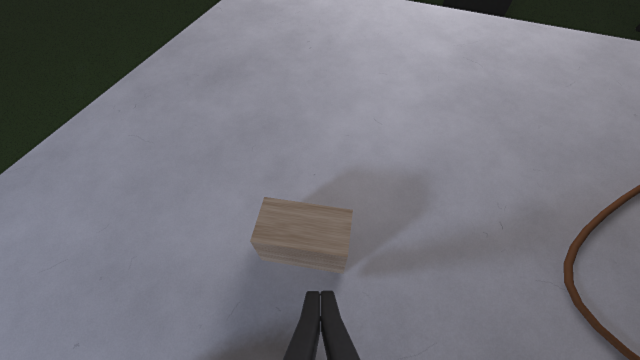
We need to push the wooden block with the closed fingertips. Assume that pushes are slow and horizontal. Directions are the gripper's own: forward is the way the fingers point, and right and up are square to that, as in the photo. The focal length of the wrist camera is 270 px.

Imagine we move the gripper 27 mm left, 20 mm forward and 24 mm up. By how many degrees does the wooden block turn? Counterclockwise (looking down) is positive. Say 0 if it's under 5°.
-20

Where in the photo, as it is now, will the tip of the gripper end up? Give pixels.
(275, 244)

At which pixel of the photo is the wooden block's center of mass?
(304, 236)
